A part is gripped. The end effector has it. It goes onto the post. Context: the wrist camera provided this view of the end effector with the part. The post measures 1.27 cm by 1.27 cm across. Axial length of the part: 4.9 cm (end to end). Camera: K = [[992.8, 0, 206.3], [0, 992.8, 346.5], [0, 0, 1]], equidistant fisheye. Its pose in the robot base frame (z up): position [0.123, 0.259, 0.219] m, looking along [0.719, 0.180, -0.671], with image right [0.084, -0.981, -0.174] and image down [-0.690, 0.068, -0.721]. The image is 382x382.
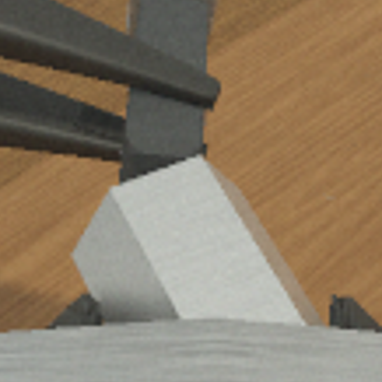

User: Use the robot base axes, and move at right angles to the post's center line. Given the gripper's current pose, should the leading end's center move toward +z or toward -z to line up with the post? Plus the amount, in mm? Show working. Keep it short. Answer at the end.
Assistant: Move to the right ≈ -0.1 mm, along [0.08, -0.96, -0.26]
Move further from the camera ≈ 0.1 mm, along [0.24, 0.27, -0.93]
z: -0.1 × -0.26 + 0.1 × -0.93 = -0.1 mm
So: 0.1 mm -z

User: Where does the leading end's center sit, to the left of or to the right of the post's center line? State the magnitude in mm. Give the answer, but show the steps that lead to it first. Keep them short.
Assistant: Leading end at [156, 219], post at [159, 173]
Gap along the axis ≈ 9.8 mm
Pushed straight on, it lands at [159, 173]
Its miss has a component of 0.6 px to the right
Scale that way ≈ 6.21 px/mm
Offset = 0.6 / 6.21 = 0.1 mm
So: 0.1 mm right

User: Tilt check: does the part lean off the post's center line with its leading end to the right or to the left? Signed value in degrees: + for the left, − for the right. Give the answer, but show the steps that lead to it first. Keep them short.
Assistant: Leading end at [156, 219]
10 mm back along its center line: [184, 268]
If it were straight, that would be at [152, 271]
The difference has a component of 31.3 px to the right
At about 6.68 px/mm, that's 31.3 / 6.68 = 4.7 mm
Its back end leans asin(4.7 / 10) = 28° that way, so its leading end points to the left
So: 28

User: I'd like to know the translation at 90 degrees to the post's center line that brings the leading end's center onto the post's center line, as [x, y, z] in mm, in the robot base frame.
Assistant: [0.0, 0.1, -0.1]

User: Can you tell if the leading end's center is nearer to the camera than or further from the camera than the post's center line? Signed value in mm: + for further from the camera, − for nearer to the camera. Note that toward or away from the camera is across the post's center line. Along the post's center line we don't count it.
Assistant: -0.1

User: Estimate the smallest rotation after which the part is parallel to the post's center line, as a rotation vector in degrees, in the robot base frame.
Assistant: [7, 10, -26]

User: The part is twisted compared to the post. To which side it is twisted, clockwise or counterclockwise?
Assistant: Counterclockwise

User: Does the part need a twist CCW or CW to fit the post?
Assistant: It needs an 8° twist CW.

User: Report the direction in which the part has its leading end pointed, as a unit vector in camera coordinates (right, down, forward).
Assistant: [-0.44, -0.80, 0.41]
